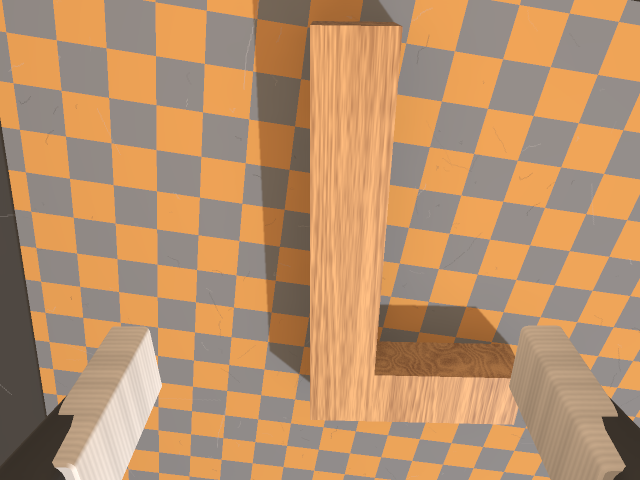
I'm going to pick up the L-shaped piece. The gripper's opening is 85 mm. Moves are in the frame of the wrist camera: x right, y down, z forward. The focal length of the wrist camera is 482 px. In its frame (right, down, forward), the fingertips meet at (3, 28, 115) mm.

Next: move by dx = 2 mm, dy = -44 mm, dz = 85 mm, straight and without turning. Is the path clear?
No.

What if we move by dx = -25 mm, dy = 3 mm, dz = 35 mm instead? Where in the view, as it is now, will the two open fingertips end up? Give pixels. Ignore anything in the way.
(115, 340) and (387, 340)

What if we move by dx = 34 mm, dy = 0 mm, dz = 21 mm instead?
(300, 339) and (603, 339)
